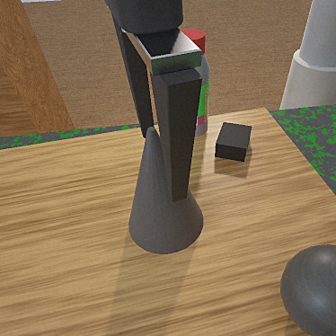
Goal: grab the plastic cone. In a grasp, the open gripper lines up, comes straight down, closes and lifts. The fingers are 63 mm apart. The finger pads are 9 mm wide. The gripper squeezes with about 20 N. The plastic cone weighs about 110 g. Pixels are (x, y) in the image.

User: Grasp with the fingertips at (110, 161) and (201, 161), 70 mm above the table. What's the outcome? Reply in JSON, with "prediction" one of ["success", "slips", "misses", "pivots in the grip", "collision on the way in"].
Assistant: {"prediction": "success"}
